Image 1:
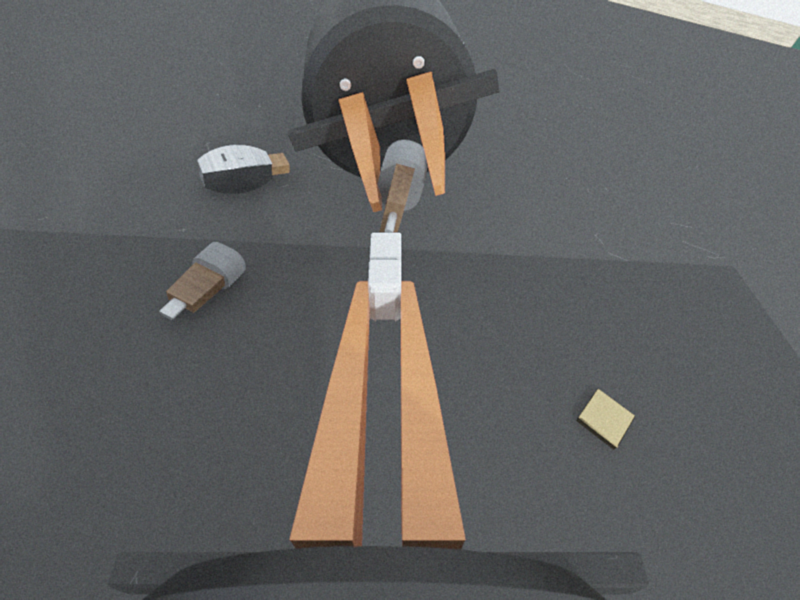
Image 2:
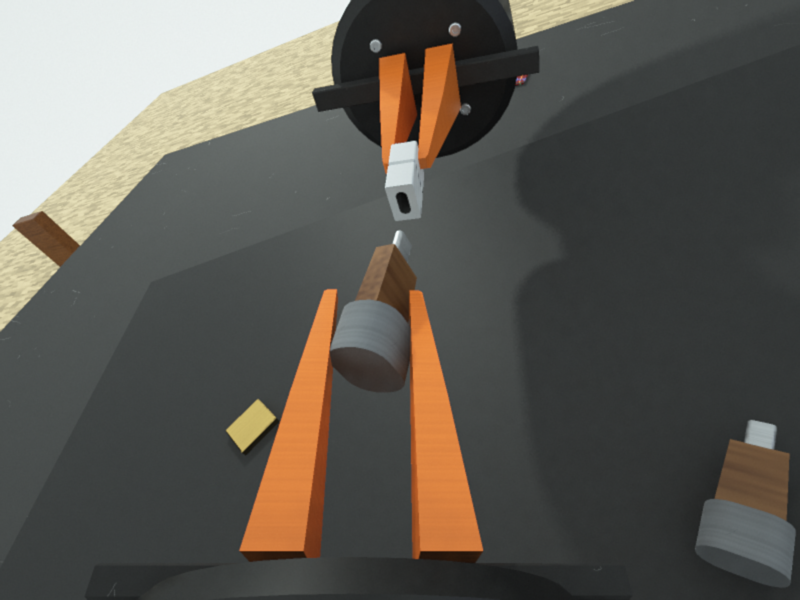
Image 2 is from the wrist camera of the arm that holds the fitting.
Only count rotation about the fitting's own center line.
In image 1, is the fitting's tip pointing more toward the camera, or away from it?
toward
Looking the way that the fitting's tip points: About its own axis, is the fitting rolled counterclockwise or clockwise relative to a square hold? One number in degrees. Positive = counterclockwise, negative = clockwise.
28.3
